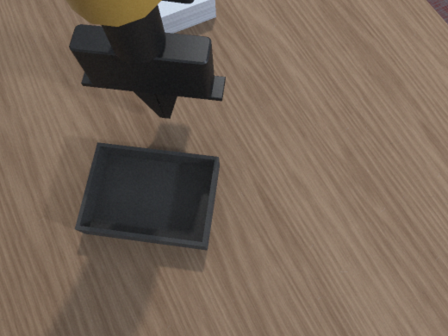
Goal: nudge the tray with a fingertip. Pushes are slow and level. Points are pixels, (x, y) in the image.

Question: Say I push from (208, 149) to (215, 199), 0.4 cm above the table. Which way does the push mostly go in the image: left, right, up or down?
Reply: down

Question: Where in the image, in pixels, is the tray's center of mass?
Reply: (152, 196)

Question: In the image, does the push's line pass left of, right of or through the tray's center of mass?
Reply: Right of it

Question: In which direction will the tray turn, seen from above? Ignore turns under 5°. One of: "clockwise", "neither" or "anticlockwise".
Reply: clockwise
